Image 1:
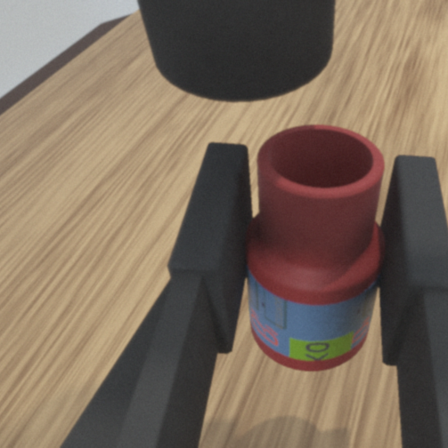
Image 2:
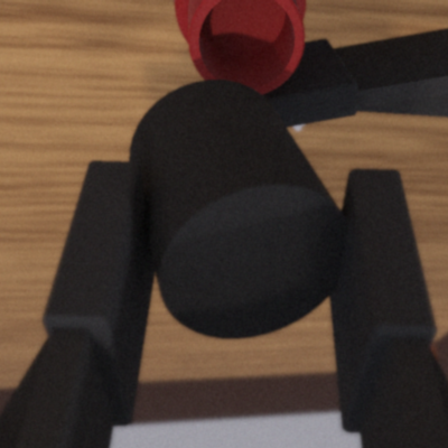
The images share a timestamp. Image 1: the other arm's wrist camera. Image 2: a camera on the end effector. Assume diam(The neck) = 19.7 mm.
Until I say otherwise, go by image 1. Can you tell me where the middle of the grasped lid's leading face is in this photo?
(244, 46)

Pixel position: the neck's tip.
(321, 156)

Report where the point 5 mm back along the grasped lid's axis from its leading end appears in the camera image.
(240, 14)

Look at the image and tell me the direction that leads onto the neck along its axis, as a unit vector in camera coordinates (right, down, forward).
[-0.04, 0.74, 0.67]

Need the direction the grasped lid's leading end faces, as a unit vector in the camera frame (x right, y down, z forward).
[-0.01, 0.60, 0.80]

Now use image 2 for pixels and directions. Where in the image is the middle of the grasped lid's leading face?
(208, 155)

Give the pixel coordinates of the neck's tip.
(247, 43)

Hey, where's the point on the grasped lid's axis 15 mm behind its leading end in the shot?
(230, 206)

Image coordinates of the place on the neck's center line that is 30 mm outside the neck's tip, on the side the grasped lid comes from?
(262, 133)

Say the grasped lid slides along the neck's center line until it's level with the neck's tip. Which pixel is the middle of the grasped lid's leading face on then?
(207, 117)

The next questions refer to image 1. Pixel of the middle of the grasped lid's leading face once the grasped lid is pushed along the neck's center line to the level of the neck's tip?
(248, 122)

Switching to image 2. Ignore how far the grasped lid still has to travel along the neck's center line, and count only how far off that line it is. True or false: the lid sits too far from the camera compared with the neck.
True

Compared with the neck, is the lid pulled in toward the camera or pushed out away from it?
Pushed out

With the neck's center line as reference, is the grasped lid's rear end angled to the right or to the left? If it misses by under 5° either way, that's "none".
right

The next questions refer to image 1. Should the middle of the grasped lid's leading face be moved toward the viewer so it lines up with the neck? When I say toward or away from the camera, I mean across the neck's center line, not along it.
yes
